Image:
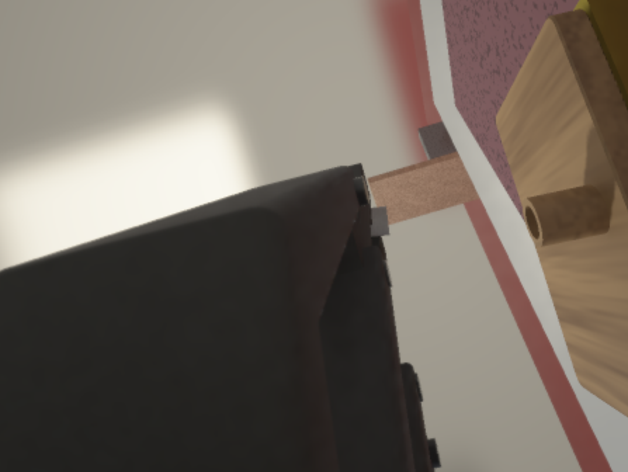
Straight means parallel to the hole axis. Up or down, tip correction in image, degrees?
Up 6°
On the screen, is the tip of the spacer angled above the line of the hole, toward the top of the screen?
No
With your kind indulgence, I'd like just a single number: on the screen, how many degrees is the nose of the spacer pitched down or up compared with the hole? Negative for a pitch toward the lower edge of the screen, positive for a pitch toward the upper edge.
-6°
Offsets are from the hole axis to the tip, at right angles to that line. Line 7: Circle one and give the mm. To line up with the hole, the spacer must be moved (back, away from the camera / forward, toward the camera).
Forward, toward the camera, 10.7 mm
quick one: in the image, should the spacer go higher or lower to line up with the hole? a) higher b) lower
b
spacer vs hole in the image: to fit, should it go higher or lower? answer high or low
low
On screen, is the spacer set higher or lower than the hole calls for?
higher
